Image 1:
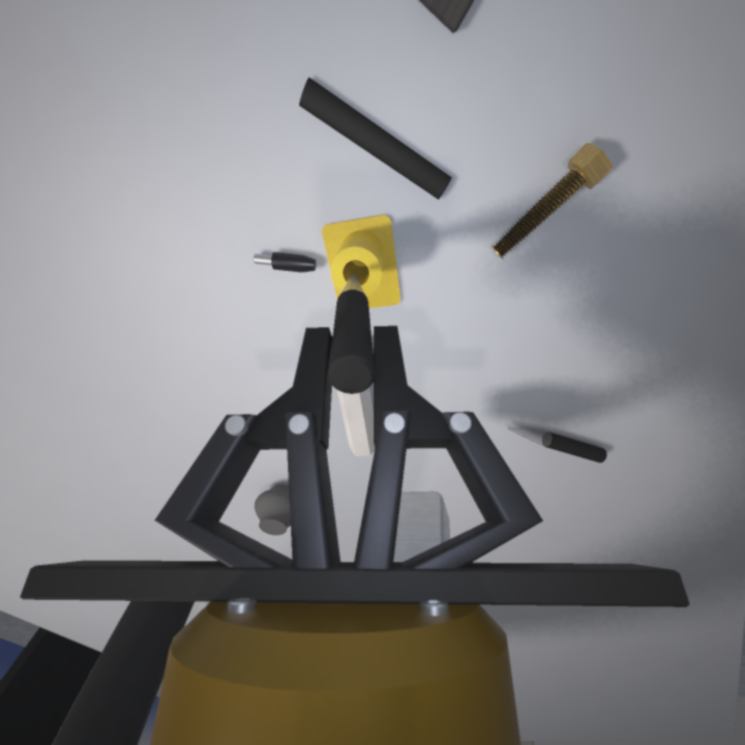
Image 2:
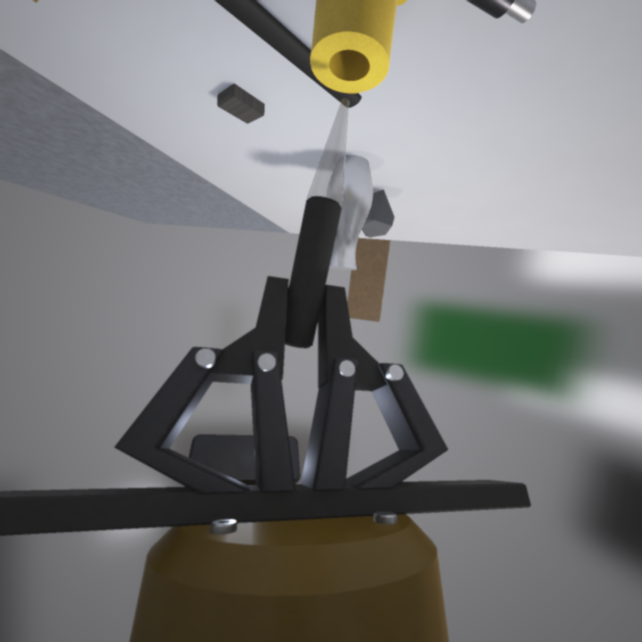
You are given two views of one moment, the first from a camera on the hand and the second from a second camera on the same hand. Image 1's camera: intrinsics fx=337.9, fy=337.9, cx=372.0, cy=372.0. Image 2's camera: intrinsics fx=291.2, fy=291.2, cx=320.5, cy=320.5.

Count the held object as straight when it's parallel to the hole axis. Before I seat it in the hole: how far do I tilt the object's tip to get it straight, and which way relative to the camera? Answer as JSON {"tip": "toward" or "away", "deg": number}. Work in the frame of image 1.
{"tip": "toward", "deg": 2}

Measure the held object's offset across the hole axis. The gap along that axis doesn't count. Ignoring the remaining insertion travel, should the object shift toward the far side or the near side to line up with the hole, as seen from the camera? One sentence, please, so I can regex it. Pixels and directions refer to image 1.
It should shift toward the far side.

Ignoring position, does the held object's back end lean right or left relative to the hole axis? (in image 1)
right

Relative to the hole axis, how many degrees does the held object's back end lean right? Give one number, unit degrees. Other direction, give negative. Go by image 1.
5

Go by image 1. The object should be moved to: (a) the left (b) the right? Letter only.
b

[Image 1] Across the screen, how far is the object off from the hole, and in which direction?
1 mm to the left
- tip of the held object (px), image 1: (353, 276)
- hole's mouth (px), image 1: (355, 273)
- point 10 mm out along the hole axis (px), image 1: (353, 280)
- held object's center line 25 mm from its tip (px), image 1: (352, 297)
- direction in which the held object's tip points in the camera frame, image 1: [-0.04, -0.55, 0.83]
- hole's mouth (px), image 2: (349, 66)
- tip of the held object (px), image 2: (345, 100)
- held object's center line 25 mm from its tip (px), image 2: (328, 182)
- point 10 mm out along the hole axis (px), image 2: (345, 101)
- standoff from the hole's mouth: 9 mm
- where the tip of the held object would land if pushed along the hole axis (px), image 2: (348, 70)
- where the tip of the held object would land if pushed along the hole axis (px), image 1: (355, 270)

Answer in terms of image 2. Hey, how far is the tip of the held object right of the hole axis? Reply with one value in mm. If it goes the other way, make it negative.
0
